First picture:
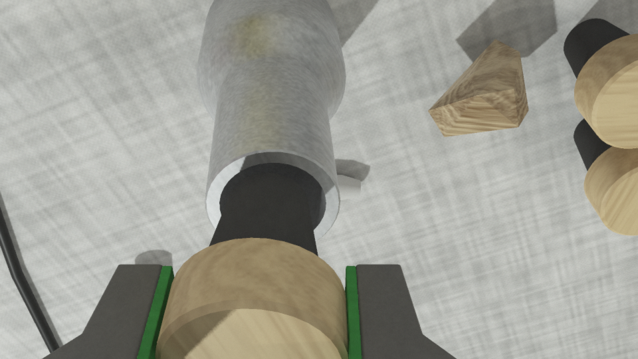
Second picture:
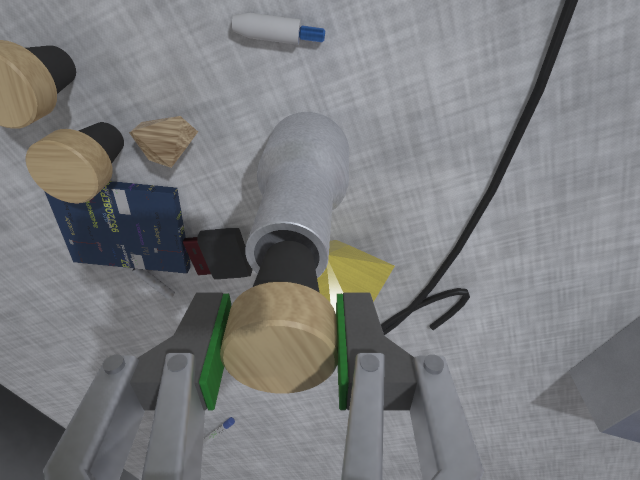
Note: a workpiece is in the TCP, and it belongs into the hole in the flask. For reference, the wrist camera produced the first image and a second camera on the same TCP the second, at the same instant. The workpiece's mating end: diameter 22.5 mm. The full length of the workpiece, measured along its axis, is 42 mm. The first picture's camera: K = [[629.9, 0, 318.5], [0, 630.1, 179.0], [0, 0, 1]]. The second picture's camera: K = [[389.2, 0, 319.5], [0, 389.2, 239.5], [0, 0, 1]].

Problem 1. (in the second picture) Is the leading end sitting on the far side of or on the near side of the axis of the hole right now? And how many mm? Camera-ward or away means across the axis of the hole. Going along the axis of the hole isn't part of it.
0.8 mm to the far side
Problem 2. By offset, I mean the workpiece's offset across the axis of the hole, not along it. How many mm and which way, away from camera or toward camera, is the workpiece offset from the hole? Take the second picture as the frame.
0.8 mm away from the camera.
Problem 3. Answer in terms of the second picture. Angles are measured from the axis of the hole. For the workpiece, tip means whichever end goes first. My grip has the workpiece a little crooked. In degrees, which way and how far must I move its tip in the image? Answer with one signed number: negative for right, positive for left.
-4°
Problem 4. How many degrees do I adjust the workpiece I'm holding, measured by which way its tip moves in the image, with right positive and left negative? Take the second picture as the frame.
4°
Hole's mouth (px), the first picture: [273, 206]
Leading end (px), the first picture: [268, 204]
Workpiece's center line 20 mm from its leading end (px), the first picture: [261, 271]
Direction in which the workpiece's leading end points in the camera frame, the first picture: [0.00, -0.60, 0.80]
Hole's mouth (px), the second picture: [286, 256]
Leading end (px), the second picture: [289, 260]
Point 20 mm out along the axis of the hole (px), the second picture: [278, 297]
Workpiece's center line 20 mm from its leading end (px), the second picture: [285, 301]
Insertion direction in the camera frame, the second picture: [0.06, -0.60, 0.80]
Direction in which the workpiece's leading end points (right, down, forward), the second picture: [0.00, -0.60, 0.80]
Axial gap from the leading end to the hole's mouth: 0.7 mm
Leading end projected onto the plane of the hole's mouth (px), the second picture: [289, 258]
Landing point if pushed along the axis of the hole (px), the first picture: [268, 202]
